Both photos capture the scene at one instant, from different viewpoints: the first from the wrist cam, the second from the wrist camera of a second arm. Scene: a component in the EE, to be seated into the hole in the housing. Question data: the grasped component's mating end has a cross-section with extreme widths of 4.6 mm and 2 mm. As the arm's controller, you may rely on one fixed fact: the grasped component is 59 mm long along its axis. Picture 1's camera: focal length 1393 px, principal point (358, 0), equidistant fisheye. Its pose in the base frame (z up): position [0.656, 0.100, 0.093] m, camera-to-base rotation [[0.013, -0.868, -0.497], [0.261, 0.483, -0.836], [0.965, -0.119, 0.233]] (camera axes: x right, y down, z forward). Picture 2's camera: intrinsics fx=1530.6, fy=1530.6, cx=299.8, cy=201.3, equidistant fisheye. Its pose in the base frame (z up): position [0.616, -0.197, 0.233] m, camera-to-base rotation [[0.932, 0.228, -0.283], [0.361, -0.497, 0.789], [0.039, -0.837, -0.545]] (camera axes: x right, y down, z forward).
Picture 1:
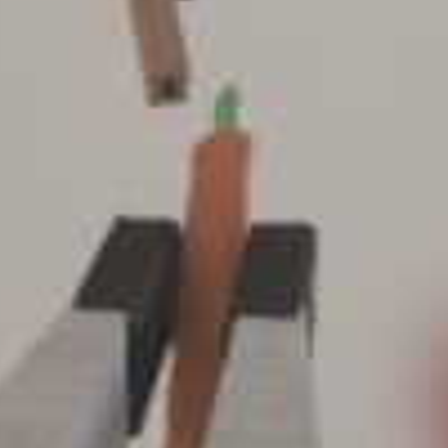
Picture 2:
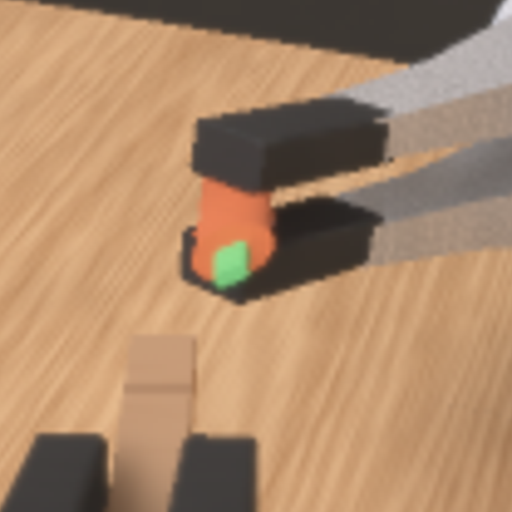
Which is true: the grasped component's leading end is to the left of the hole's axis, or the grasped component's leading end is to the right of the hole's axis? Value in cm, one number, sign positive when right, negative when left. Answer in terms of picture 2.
+0.76

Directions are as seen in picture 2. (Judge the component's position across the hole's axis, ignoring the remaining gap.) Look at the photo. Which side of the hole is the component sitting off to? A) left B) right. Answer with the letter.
B

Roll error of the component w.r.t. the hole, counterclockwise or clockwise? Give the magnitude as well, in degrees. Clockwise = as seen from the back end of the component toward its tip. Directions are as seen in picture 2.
Can't tell exactly from this view: probably between 46.0 degrees clockwise and 14.0 degrees clockwise. I'd look again from closer, or from another side.

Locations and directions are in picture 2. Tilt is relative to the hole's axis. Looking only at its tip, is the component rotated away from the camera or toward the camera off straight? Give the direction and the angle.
Toward the camera, 15.8°

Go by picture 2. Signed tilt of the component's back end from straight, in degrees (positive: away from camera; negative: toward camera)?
+15.8°

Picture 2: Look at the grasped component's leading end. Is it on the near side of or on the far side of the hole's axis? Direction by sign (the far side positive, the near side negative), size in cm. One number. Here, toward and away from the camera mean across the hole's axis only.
-0.70

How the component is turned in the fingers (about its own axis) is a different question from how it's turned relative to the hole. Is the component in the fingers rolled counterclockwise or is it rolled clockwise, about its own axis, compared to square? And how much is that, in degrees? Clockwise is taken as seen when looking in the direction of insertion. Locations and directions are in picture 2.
Can't tell exactly from this view: somewhere between 45.0 degrees clockwise and 13.0 degrees clockwise. A closer look or another angle would help.

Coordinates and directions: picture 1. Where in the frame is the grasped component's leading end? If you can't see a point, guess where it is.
(228, 94)

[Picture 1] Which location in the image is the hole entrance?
(169, 88)

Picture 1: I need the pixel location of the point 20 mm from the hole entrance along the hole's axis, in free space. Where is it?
(195, 210)

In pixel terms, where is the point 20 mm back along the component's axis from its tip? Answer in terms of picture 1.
(216, 226)

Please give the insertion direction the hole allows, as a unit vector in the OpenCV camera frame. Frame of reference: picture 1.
[-0.25, -0.76, 0.60]

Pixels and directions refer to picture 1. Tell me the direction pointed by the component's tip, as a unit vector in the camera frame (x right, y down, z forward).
[0.02, -0.77, 0.63]

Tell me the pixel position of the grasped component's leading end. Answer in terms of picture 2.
(231, 276)

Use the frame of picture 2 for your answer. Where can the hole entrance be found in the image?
(164, 352)

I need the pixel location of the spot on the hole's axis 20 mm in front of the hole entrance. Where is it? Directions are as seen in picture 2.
(174, 260)

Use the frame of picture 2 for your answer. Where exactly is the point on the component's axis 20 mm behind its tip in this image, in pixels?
(234, 225)

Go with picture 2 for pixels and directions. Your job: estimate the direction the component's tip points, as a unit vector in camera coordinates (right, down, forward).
[0.02, 0.31, -0.95]

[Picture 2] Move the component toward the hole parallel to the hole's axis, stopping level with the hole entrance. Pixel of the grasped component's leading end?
(228, 314)

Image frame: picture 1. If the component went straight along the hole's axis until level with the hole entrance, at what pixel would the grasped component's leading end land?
(216, 46)

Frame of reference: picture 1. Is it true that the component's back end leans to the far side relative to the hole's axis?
No

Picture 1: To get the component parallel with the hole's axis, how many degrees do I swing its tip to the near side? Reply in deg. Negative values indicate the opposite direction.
+1.8

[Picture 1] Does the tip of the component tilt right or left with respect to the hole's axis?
Right

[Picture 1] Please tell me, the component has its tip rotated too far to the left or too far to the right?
Too far to the right.
